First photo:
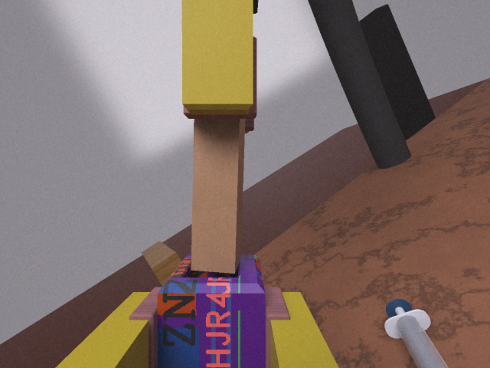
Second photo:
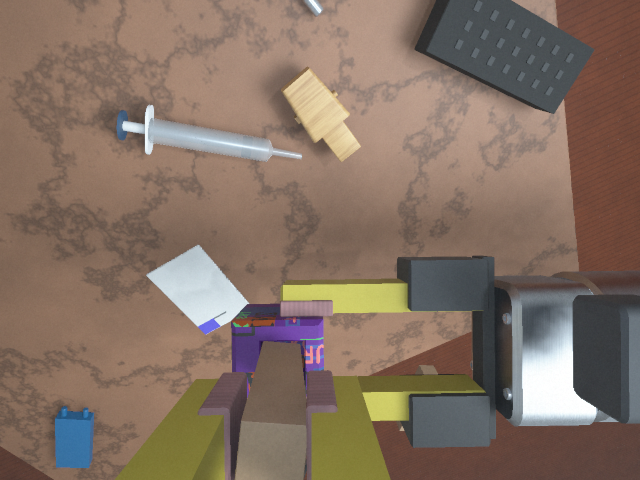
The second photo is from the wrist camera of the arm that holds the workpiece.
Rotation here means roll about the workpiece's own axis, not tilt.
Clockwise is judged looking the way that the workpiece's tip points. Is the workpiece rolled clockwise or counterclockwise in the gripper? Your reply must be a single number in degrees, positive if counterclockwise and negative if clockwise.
-7

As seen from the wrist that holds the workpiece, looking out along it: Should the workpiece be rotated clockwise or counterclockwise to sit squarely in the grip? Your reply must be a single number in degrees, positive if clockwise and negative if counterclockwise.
-7

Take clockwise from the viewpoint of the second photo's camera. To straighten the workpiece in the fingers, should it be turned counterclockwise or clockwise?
counterclockwise

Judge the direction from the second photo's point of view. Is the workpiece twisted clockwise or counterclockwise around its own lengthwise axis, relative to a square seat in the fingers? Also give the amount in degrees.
clockwise, 7°
